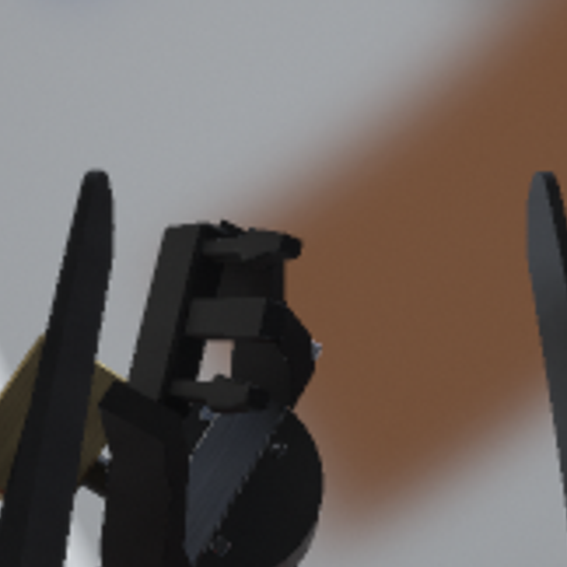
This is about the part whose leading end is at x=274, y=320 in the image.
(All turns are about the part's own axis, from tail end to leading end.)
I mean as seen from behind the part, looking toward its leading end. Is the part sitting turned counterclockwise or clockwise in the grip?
Clockwise
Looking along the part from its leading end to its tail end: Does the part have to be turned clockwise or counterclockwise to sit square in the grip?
Clockwise
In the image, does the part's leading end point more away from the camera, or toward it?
Toward
